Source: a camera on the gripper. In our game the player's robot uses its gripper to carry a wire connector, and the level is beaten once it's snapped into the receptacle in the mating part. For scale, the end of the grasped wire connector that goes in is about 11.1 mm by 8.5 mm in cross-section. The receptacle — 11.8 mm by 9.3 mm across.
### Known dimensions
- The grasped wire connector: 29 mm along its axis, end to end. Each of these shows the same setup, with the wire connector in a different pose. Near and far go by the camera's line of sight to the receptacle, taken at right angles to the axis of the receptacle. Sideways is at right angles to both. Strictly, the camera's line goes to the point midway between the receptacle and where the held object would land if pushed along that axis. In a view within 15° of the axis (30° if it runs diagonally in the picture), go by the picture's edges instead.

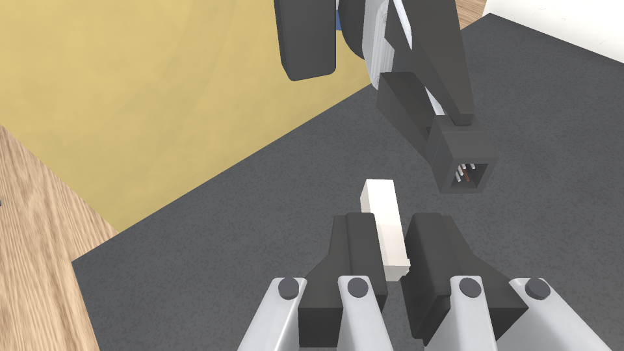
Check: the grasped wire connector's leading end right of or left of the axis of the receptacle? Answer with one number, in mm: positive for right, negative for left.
-29.1
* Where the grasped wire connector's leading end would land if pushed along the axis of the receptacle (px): (374, 181)
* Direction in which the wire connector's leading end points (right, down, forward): [-0.01, -0.82, 0.58]

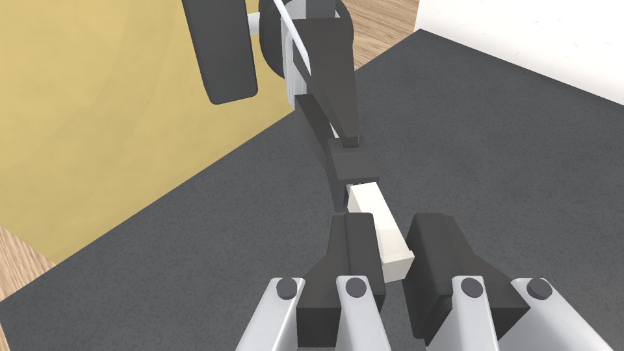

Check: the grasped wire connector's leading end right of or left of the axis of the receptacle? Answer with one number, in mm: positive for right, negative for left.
+1.4
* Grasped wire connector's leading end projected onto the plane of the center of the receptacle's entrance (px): (357, 184)
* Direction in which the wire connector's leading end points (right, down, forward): [-0.23, -0.71, 0.66]

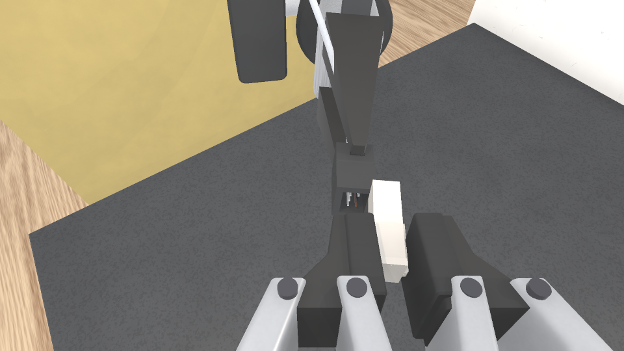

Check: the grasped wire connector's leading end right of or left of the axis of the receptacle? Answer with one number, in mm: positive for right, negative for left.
+10.5
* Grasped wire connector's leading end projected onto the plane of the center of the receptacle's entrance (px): (382, 182)
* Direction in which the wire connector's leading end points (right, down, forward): [0.09, -0.79, 0.61]

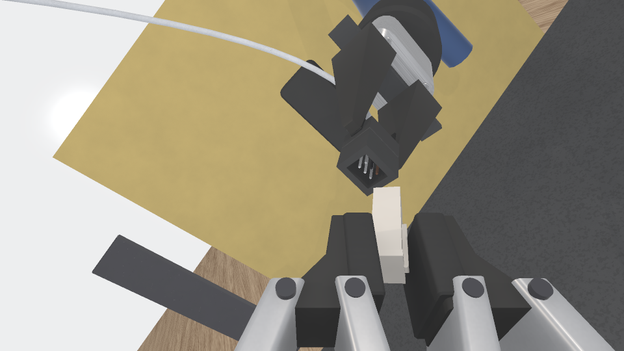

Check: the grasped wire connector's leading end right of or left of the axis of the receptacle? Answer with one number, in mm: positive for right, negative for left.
+8.2
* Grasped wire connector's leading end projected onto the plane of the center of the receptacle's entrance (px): (389, 183)
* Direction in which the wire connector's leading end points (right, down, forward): [0.17, -0.63, 0.75]
